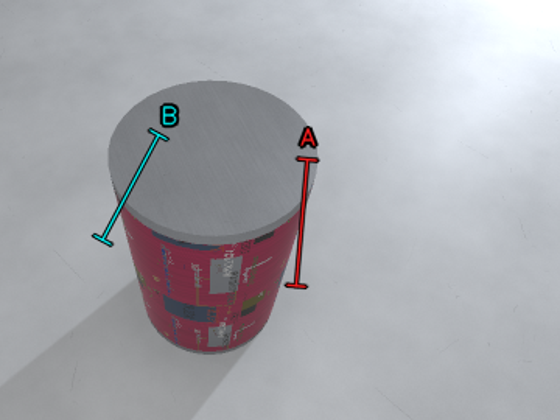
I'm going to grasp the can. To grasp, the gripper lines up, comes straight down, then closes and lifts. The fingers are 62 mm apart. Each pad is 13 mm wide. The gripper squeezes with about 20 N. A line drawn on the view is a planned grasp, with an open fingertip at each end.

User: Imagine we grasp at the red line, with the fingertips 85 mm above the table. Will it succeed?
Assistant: No
